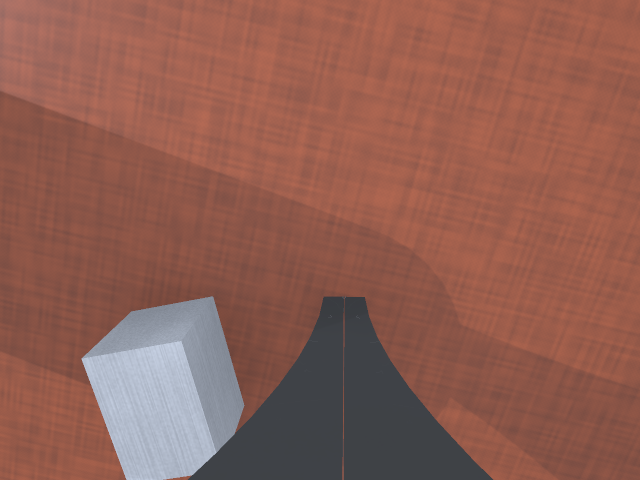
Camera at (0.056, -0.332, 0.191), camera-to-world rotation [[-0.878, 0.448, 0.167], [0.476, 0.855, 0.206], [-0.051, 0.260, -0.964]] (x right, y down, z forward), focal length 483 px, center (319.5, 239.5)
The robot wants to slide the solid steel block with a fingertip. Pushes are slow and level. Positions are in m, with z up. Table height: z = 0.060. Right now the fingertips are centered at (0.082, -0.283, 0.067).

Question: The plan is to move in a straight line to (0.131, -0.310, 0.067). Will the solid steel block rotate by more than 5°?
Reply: Yes
